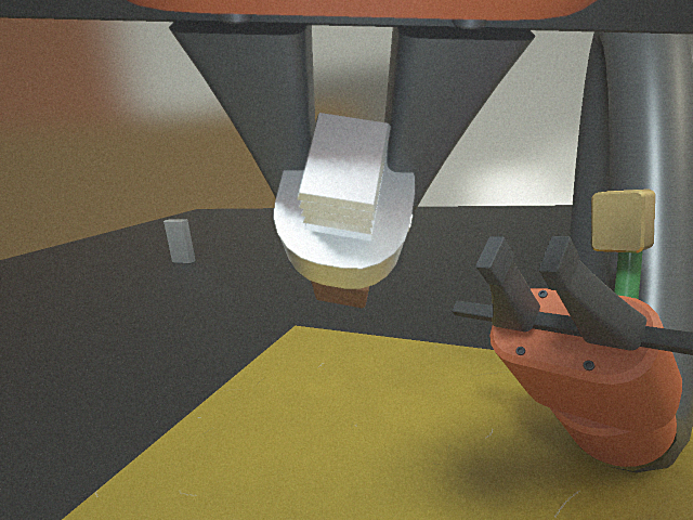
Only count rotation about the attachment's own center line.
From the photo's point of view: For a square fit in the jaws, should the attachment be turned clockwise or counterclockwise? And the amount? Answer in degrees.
counterclockwise, 9°
